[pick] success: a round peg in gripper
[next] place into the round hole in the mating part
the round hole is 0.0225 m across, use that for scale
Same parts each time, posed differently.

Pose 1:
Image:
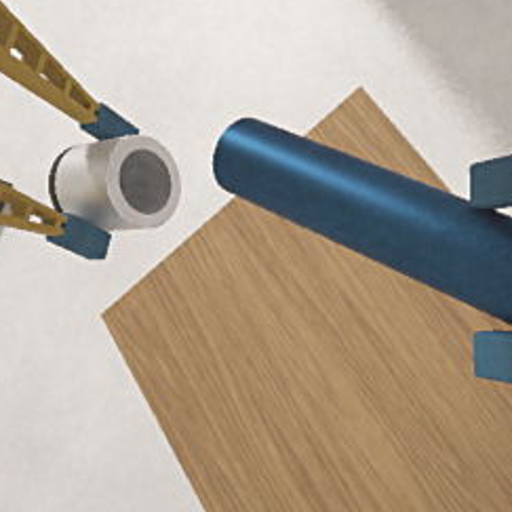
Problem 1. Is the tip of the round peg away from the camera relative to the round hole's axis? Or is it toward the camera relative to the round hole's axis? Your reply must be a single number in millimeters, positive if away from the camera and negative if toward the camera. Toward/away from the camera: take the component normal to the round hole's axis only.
-13.7
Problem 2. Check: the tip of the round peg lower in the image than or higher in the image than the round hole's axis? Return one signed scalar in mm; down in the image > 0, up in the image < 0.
-4.1
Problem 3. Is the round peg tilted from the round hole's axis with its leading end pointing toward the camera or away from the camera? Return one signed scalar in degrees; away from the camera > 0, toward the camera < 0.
6
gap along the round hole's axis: 56.2 mm

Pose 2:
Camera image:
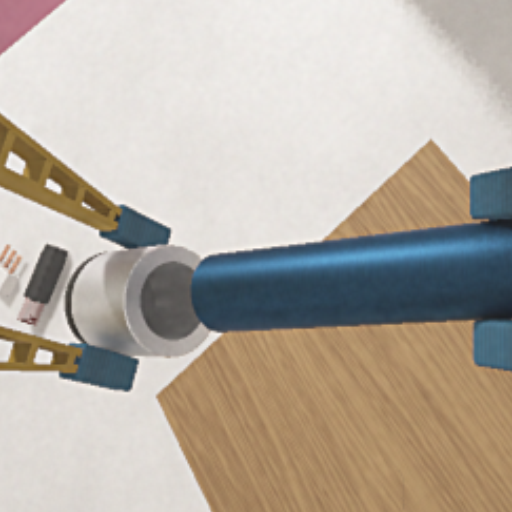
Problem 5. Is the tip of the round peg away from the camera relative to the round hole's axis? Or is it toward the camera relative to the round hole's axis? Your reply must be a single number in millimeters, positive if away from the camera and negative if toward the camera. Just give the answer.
5.9
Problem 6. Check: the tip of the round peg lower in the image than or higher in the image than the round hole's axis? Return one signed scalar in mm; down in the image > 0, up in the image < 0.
-1.7
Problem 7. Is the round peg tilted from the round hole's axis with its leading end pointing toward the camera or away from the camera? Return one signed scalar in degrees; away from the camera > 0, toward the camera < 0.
-9
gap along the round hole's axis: 12.2 mm

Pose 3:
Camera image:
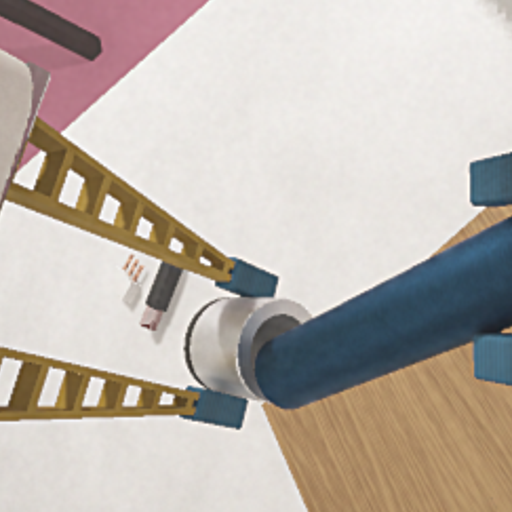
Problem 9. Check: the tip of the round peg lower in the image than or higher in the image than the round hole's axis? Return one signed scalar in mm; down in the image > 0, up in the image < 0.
6.4
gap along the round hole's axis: 3.9 mm

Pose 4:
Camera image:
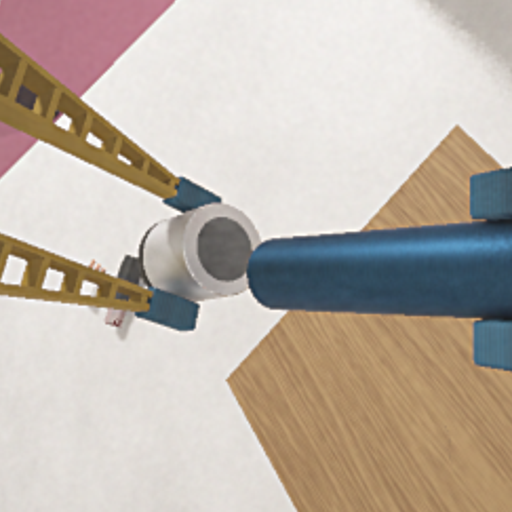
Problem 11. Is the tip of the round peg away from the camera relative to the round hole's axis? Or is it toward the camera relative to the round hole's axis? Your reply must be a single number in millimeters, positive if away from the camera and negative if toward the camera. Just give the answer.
-4.2
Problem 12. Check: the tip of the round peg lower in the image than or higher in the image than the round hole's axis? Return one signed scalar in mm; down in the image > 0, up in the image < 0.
11.5
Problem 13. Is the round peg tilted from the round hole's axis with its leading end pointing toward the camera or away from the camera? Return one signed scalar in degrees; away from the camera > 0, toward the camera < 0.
3
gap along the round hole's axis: 29.0 mm

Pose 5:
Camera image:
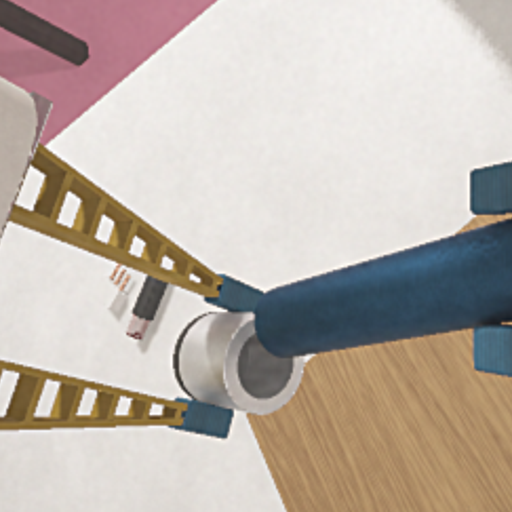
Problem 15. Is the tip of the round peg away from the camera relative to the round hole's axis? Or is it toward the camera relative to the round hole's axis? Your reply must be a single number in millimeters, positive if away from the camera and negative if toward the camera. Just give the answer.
-4.2
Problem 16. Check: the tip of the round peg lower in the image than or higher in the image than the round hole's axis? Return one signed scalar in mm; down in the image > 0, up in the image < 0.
-13.6
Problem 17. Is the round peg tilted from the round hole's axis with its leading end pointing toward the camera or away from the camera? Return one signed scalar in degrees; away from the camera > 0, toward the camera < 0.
4
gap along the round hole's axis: 12.1 mm
